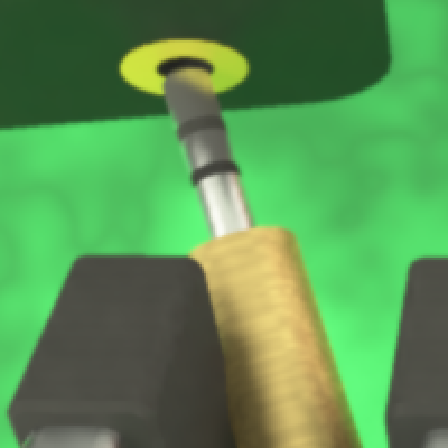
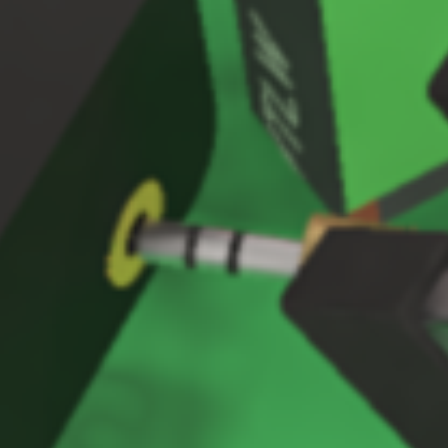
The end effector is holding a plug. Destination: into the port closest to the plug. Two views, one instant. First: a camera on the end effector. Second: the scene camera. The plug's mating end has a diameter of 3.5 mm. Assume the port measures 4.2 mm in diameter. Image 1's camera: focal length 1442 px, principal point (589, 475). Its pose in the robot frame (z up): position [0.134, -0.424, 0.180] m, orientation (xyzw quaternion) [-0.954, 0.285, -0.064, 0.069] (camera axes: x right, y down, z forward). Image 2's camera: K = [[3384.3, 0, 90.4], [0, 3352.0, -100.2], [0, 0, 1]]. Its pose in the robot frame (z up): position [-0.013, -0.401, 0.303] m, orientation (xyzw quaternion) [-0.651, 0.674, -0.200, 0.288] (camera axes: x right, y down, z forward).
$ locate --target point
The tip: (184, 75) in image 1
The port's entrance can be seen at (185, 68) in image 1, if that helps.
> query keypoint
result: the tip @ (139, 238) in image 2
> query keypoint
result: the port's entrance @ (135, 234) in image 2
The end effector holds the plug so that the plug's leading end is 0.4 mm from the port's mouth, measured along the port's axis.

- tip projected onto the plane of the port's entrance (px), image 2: (135, 236)
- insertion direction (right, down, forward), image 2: [-0.88, -0.27, 0.38]
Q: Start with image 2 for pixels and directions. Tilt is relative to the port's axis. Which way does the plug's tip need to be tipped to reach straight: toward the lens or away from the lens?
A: Away from the lens, by 6°.
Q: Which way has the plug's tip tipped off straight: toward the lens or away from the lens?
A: Toward the lens, by 6°.
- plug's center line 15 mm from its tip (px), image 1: (243, 265)
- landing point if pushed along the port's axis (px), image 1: (183, 70)
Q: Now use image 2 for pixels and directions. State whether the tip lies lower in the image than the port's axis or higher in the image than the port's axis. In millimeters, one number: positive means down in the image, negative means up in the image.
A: 0
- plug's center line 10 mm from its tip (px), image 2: (260, 257)
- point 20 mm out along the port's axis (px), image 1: (208, 335)
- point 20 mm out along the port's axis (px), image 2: (363, 312)
